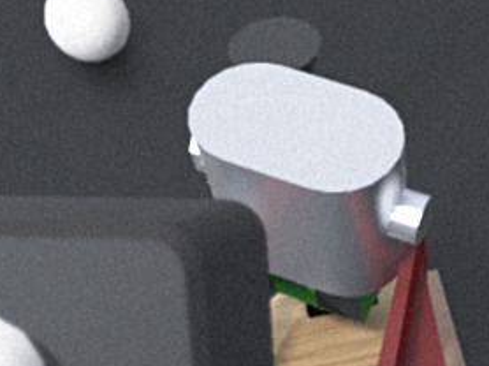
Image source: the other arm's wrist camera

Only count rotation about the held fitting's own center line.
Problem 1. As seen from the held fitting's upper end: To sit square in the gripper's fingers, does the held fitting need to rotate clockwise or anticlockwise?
Anticlockwise

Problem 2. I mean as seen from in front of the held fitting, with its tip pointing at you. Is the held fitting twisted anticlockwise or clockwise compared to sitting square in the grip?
Anticlockwise
